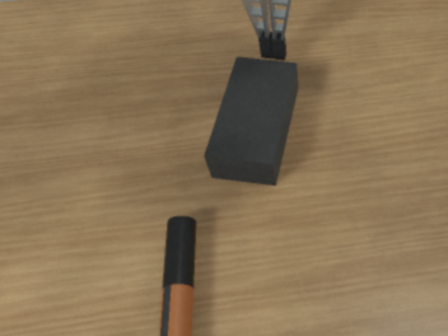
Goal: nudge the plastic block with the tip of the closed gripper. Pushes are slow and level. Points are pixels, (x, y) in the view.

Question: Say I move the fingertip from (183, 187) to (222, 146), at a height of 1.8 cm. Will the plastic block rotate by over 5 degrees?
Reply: No.
